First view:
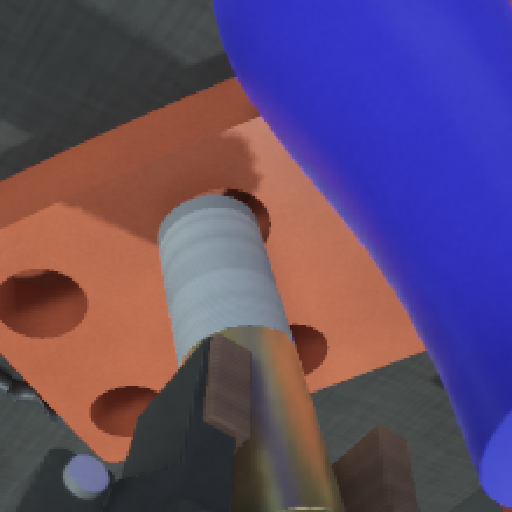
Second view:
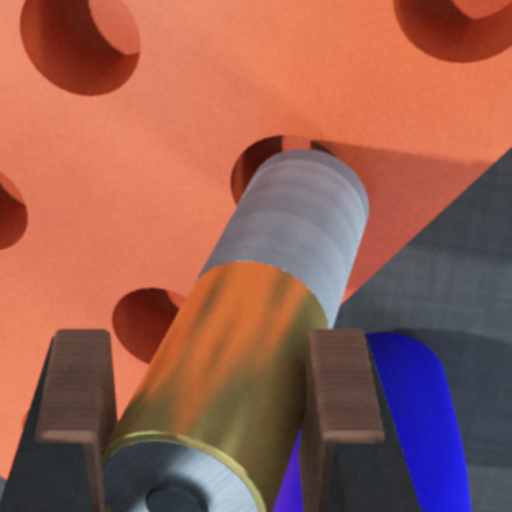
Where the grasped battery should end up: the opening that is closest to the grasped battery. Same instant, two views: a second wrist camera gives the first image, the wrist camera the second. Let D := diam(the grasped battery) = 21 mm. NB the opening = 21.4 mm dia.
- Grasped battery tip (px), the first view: [207, 234]
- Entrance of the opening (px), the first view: [221, 230]
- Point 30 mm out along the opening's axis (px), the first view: [241, 329]
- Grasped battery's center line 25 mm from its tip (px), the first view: [228, 322]
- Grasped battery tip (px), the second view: [308, 202]
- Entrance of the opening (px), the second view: [289, 189]
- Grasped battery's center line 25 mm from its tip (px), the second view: [273, 283]
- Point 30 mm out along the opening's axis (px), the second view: [257, 290]
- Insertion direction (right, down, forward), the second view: [0.23, -0.57, 0.79]
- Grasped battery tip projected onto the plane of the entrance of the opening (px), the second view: [311, 191]
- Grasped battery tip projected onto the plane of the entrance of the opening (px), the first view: [206, 223]
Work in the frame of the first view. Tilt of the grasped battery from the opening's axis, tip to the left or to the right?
Left
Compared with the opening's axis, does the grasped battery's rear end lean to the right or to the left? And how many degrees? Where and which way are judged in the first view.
2° right
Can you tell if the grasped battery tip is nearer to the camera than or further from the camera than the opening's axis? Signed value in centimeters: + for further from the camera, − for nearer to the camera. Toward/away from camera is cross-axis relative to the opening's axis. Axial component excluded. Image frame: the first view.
-0.3
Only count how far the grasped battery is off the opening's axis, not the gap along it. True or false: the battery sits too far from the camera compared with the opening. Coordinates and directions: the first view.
False
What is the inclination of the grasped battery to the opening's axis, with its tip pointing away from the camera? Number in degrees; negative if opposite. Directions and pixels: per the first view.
-4
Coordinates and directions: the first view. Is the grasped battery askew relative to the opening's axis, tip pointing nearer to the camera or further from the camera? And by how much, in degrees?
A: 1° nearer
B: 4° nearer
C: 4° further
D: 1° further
B
